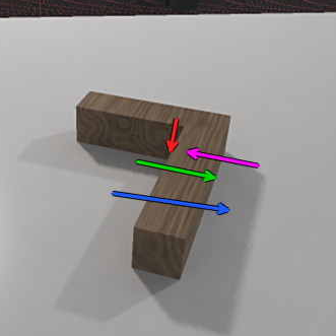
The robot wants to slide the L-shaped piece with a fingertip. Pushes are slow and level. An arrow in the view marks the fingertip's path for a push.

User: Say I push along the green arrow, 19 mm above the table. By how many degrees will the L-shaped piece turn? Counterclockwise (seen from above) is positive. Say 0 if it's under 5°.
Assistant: 24
